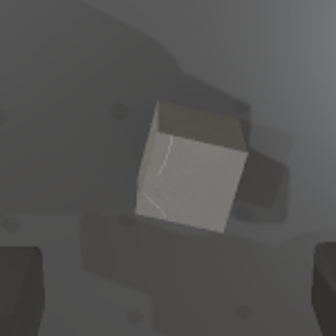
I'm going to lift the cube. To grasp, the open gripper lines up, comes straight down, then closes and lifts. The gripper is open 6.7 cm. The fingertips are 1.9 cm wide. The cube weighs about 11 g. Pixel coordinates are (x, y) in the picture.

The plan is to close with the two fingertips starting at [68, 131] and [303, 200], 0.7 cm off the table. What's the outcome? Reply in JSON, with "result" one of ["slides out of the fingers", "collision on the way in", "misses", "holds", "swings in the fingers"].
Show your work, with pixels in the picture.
Way in: clear.
The fingers overlap it by 1.6 cm from their tips.
Width at the pads: 2.3 cm
Once gripped, the pads press on it head-on.
Weight: about 11 g
Center of mass: [189, 164], 0.4 cm horizontally from the middle of where it's gripped
The pads can hold that.
Answer: {"result": "holds"}
